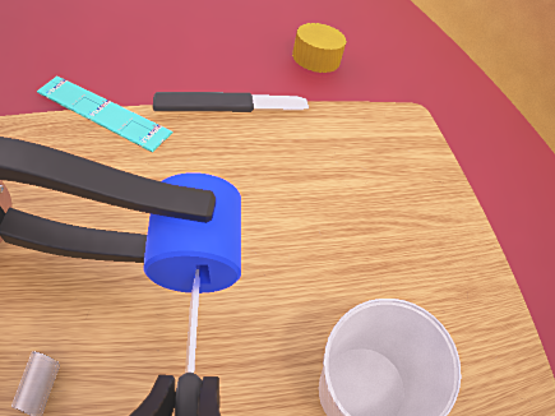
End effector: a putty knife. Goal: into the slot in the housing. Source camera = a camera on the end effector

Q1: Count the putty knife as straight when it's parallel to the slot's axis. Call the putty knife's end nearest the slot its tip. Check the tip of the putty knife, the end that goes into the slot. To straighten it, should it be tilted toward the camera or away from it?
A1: Toward the camera

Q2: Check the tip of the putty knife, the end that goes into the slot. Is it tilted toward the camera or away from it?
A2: Away from it

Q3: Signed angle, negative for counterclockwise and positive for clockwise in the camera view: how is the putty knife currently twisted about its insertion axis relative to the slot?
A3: 11°

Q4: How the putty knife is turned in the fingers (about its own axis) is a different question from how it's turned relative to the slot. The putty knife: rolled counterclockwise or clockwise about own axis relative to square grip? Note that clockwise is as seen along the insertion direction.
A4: clockwise
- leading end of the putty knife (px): (195, 277)
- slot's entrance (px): (203, 274)
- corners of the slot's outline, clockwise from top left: (195, 264), (207, 264), (211, 284), (199, 283)
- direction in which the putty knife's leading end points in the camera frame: [-0.01, -0.70, 0.71]
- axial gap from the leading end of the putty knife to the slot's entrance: 1 mm
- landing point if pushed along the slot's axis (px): (196, 274)
